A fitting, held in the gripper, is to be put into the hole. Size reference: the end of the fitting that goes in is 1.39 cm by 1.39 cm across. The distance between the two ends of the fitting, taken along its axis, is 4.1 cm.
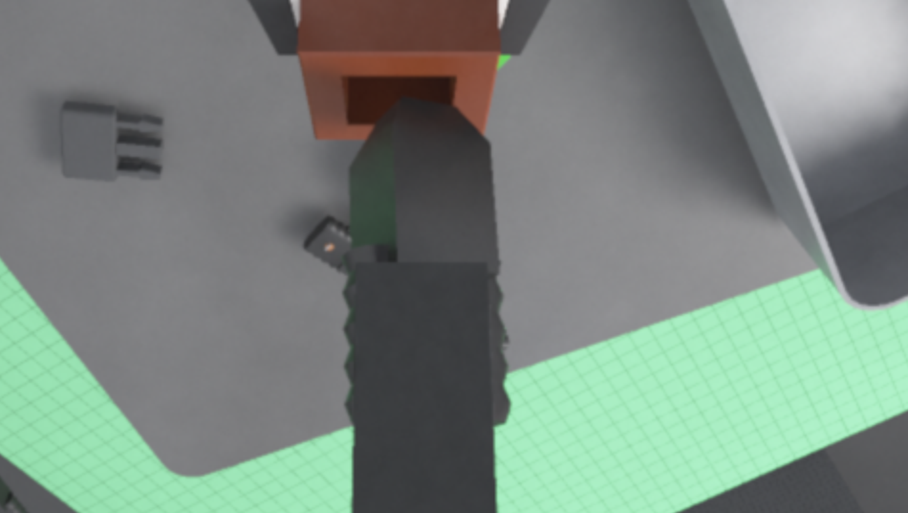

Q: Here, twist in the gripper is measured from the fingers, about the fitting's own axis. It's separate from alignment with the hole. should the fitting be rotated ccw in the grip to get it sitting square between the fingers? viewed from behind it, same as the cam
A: yes
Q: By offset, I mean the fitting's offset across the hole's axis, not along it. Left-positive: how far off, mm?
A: -2.2 mm
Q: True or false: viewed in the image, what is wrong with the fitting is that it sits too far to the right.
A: True
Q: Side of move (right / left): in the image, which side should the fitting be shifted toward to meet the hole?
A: Left
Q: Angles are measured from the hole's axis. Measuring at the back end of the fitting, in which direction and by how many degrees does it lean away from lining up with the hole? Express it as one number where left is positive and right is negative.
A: -2°
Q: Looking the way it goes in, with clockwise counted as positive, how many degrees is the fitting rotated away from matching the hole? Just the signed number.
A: +25
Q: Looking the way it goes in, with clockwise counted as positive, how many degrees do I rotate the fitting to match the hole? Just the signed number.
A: -25
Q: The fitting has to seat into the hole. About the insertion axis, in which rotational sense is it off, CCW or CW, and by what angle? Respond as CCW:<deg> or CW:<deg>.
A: CW:25
